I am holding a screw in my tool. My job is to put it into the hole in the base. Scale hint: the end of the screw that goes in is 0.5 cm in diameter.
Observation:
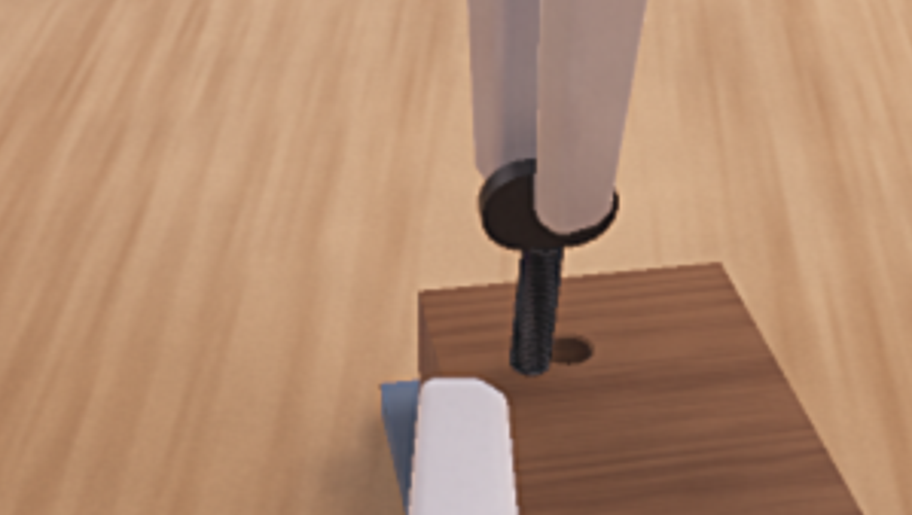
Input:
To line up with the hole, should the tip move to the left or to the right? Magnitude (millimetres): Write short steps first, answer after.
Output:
Tip at (529, 362), hole at (567, 348)
Gap along the axis ≈ 0.5 mm
Pushed straight in, it lands at (529, 366)
Its miss has a component of 37.1 px to the left
Scale that way ≈ 8.53 px/mm
Offset = 37.1 / 8.53 = 4.3 mm
=> right, 4.3 mm
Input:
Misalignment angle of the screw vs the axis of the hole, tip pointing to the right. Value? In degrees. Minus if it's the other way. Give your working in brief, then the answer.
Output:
Tip at (529, 362)
20 mm back along its center line: (544, 229)
If it were straight, that would be at (532, 214)
The difference has a component of 12.6 px to the right
At about 9.06 px/mm, that's 12.6 / 9.06 = 1.4 mm
Its rear end leans asin(1.4 / 20) = 4° that way, so its tip points to the left
=> -4
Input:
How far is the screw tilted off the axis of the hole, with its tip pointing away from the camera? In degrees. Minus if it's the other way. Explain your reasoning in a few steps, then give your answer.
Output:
If it were straight, the screw would be seen about 55° from end-on
It's seen about 47° from end-on
Its rear end leans 55 - 47 = 8° nearer to the camera, so its tip points further from the camera
=> 8
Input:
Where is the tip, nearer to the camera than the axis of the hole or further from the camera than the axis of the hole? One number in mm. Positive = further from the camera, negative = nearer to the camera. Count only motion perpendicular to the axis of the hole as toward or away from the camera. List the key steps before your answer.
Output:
Tip at (529, 362), hole at (567, 348)
Gap along the axis ≈ 0.5 mm
Pushed straight in, it lands at (529, 366)
Its miss has a component of 18.7 px nearer to the camera
Scale that way ≈ 4.83 px/mm
Offset = 18.7 / 4.83 = 3.9 mm
=> -3.9
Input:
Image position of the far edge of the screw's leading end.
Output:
(530, 348)
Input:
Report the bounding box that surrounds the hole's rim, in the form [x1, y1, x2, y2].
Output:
[542, 335, 591, 362]
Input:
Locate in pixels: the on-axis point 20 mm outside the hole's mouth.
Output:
(572, 201)
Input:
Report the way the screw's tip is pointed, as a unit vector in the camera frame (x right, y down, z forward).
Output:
[-0.09, 0.79, 0.61]
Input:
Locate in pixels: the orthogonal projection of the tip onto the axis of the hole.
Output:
(567, 345)
